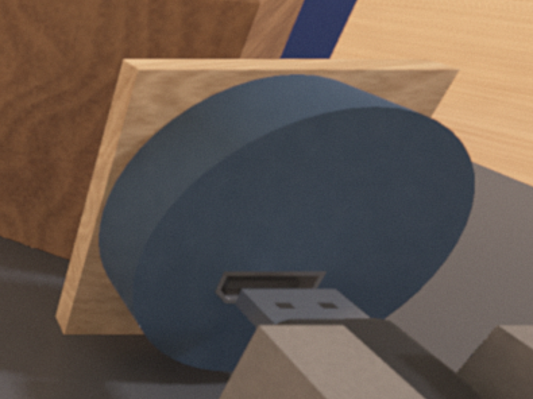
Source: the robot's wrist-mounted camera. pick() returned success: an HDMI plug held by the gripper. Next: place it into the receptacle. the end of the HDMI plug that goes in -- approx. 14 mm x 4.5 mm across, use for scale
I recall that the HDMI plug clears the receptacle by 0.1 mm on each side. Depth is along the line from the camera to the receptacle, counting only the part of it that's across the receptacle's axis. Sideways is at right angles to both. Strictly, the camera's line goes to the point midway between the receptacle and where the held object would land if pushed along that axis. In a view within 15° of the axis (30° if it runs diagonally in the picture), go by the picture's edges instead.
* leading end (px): (280, 300)
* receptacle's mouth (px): (266, 287)
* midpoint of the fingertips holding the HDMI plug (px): (371, 385)
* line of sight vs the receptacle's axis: 49°
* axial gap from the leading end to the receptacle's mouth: 3.4 mm
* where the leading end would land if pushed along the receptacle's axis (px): (267, 287)
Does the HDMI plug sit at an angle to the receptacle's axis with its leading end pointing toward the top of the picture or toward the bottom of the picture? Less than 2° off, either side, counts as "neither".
neither
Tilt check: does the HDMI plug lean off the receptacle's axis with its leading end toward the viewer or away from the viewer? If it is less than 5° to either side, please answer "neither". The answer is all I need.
neither
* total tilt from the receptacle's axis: 0°
